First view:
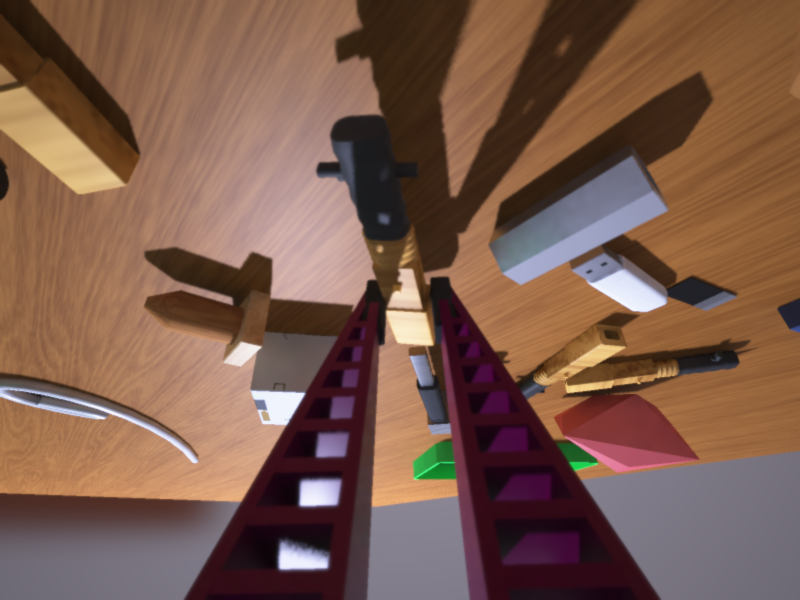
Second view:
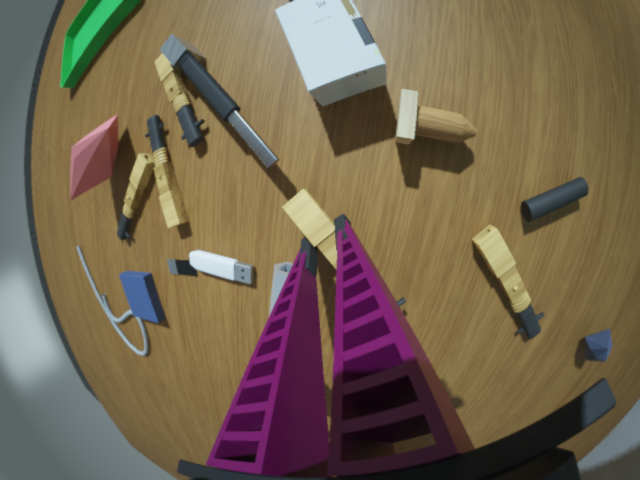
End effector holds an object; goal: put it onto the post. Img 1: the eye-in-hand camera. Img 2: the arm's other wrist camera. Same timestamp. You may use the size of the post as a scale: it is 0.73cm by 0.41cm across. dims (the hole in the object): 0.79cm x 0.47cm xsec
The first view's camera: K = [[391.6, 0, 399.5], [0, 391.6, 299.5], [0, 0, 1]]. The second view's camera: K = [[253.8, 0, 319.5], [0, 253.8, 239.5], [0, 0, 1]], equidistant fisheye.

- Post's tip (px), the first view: (417, 351)
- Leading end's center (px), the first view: (417, 331)
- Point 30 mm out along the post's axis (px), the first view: (406, 316)
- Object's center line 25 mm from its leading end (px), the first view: (406, 296)
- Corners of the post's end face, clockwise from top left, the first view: (408, 347), (425, 345), (426, 354), (408, 356)
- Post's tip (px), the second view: (273, 164)
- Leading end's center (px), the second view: (294, 198)
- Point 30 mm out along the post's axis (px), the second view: (311, 209)
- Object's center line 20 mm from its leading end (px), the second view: (320, 229)
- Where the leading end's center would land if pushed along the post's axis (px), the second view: (269, 167)
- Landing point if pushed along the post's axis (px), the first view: (423, 353)
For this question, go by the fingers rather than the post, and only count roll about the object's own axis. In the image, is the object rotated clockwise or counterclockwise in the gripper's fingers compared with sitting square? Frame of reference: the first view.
clockwise
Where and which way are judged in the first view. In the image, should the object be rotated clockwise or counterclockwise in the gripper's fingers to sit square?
counterclockwise
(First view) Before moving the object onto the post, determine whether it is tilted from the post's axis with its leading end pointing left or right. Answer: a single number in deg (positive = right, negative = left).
-0.1
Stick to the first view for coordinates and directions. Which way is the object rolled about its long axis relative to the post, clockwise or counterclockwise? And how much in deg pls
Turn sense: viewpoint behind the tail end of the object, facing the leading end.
10.9° clockwise
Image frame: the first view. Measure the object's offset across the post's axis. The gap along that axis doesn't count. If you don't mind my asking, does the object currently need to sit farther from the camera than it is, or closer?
farther
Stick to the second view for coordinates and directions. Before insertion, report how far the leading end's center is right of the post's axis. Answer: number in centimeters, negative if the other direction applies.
-0.3
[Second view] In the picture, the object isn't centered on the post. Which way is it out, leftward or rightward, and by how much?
Leftward, 3 mm
